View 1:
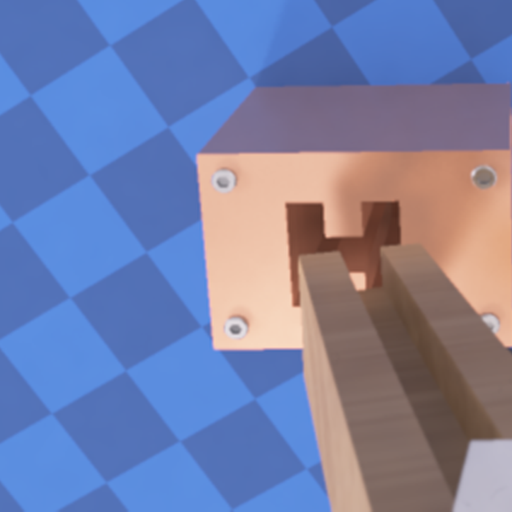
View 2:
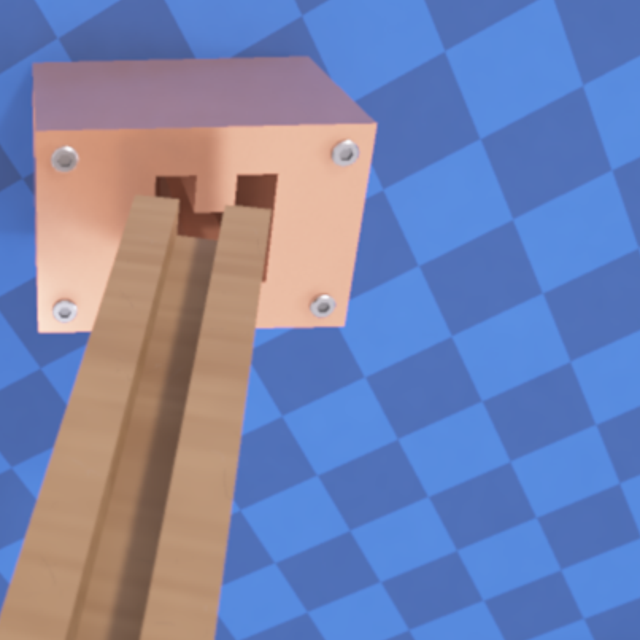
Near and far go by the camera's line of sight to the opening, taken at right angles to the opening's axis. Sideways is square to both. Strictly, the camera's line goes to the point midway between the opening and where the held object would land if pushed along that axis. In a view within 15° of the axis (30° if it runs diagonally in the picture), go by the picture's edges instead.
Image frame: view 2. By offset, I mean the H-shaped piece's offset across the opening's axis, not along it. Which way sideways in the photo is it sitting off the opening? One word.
left

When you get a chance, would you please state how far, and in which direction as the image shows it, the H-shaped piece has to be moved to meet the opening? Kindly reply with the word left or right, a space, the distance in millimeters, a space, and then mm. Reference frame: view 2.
right 4.4 mm

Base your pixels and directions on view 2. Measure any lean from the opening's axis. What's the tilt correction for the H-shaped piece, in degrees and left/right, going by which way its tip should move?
19° left

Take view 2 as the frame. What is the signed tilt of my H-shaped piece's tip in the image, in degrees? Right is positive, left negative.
19°

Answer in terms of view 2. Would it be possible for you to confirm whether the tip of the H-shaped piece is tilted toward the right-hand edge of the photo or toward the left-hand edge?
It is tilted toward the right-hand edge.

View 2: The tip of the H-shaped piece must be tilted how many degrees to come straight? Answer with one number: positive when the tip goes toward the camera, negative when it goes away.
-5°

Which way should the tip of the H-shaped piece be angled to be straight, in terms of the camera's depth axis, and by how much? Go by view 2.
Away from the camera, 5°

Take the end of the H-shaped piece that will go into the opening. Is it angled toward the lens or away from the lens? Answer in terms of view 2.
Toward the lens

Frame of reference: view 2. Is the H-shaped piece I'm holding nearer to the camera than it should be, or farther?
It's nearer than it should be.
